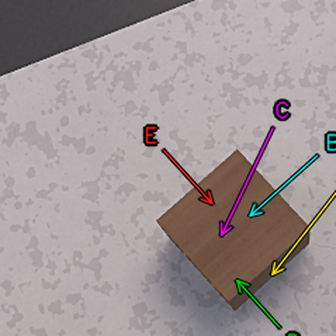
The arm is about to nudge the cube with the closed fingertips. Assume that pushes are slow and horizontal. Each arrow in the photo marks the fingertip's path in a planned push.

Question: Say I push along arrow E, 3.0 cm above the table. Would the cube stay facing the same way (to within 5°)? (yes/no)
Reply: yes
